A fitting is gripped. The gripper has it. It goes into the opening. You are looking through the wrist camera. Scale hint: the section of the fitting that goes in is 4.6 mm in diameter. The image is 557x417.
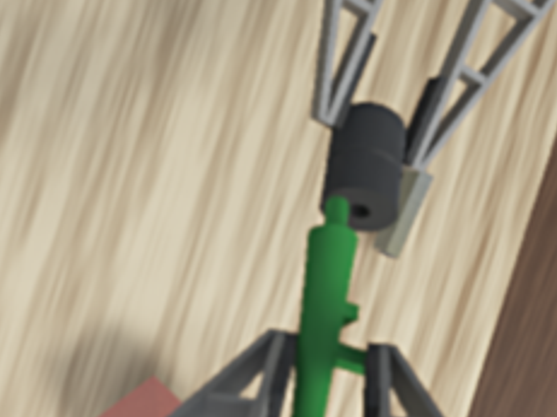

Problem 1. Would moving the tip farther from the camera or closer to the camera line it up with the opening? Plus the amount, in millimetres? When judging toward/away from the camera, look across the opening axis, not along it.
7 mm farther

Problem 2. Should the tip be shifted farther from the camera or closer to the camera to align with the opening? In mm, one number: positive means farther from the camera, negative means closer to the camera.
7
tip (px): (338, 201)
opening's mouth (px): (358, 211)
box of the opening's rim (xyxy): [346, 204, 370, 218]
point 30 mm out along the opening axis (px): (341, 341)
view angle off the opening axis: 56.9 degrees
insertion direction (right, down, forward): [0.11, -0.90, 0.41]
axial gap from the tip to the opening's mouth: 3 mm
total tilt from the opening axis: 1.5 degrees
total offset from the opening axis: 9 mm
